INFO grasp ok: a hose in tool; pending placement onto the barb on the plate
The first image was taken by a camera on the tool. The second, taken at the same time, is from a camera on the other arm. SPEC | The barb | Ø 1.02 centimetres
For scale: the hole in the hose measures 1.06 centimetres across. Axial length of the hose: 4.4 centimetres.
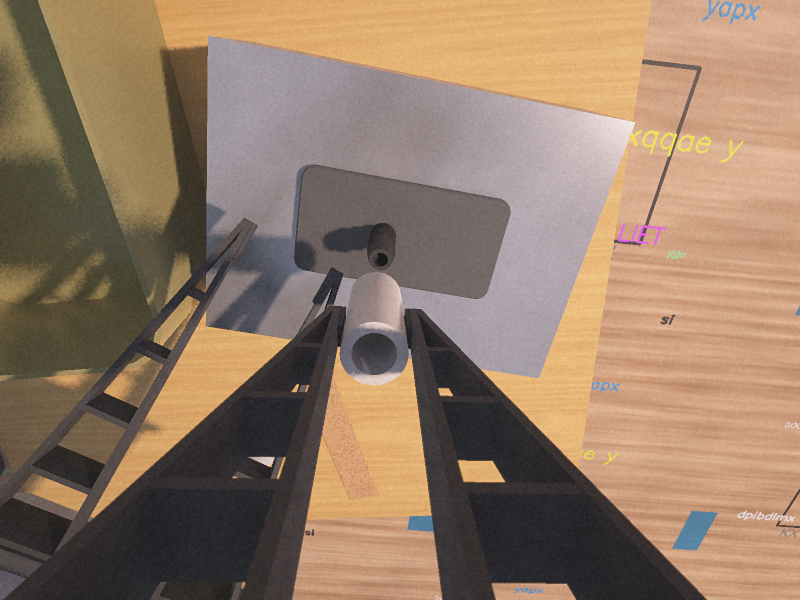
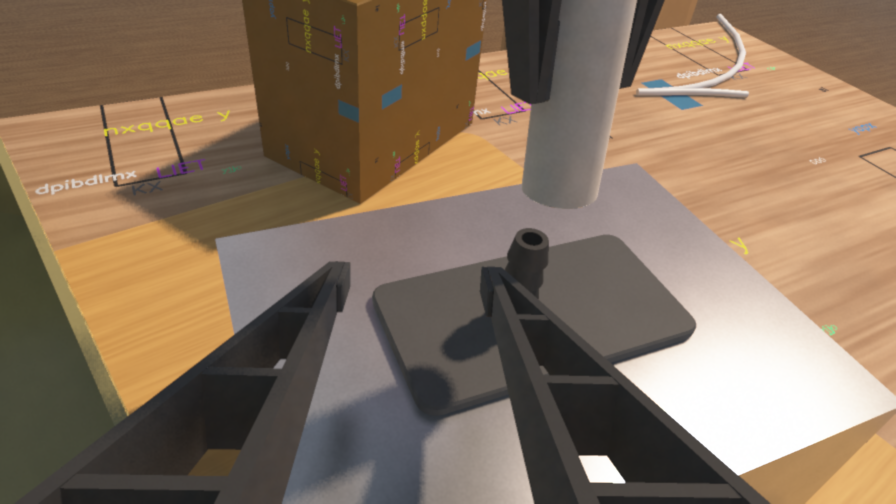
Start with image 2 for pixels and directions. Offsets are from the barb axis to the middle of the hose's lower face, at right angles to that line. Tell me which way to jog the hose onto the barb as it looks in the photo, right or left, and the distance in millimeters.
Left, 3.3 millimeters
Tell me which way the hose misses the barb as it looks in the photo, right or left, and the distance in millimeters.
Right, 3.3 millimeters
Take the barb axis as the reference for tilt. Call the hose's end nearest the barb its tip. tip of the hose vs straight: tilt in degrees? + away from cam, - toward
-7°
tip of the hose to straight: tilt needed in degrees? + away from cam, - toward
+7°
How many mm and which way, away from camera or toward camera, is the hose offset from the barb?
4.4 mm toward the camera.
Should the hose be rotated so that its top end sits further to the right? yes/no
yes
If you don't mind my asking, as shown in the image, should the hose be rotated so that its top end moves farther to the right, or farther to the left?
Its top end should move 4° farther to the right.
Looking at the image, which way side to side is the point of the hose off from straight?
Right
